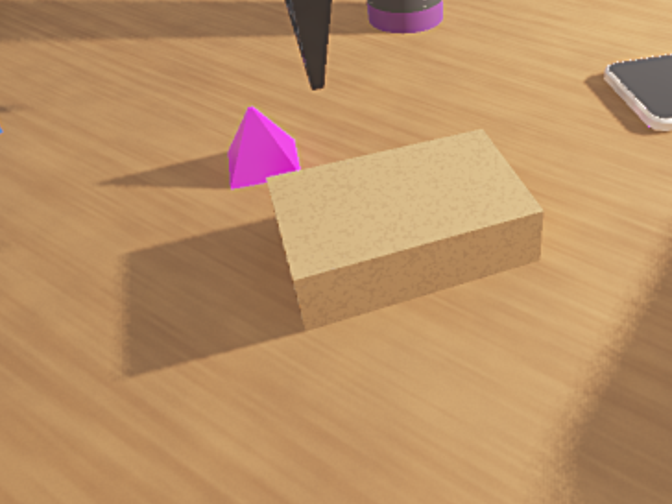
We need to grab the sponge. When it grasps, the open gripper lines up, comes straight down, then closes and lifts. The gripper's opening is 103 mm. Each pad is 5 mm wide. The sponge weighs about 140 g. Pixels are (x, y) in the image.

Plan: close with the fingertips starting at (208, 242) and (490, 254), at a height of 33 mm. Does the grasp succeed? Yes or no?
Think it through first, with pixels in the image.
Way in: clear.
Between the pads: nothing. They close 5 mm short of it.
Answer: No
